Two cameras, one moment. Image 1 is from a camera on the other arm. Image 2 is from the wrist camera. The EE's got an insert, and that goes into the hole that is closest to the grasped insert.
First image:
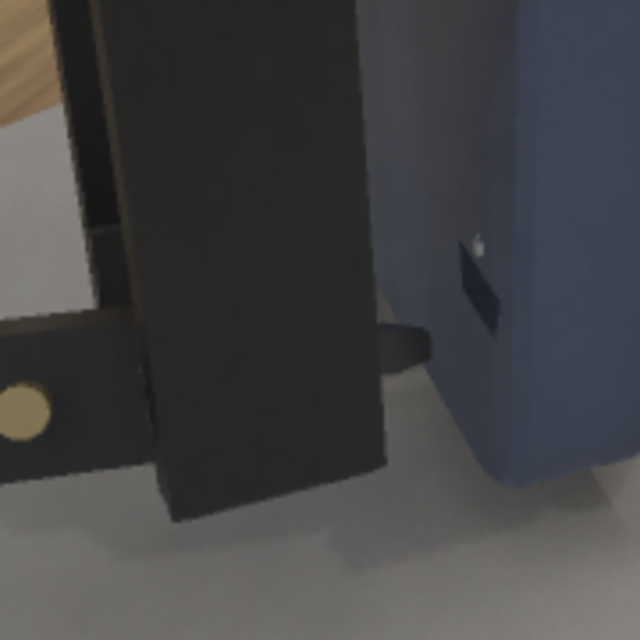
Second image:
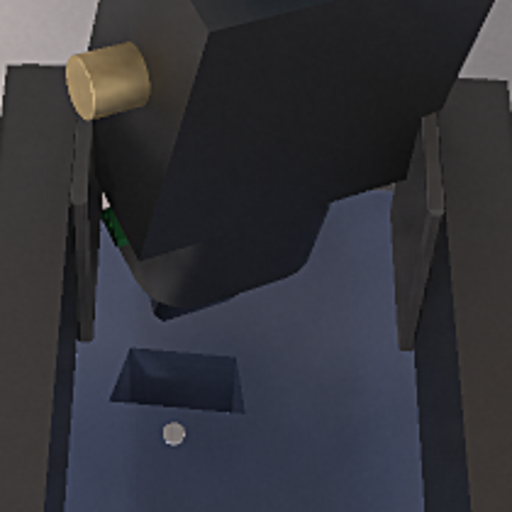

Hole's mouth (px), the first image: [478, 292]
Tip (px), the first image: [428, 343]
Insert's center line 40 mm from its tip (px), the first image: [16, 394]
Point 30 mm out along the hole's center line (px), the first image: [185, 355]
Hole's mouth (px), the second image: [180, 379]
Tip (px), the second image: [189, 299]
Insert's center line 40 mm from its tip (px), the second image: [289, 19]
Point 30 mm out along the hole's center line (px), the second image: [186, 189]
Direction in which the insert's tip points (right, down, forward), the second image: [-0.20, 0.61, 0.77]
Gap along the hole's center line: 5.5 mm
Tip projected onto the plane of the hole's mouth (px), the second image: [188, 330]
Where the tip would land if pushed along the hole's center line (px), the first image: [477, 332]
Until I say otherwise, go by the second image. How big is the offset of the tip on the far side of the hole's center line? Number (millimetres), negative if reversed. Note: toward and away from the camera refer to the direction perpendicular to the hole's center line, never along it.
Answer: 5.4
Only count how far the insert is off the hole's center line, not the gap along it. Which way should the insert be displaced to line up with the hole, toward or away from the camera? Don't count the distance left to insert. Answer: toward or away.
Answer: toward
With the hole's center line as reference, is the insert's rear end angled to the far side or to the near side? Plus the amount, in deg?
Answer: 0°
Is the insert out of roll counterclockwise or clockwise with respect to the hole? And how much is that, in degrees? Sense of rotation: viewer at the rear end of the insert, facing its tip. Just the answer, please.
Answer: Counterclockwise, 31°
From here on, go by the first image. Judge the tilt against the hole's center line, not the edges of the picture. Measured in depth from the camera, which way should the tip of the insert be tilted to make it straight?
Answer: Away from the camera
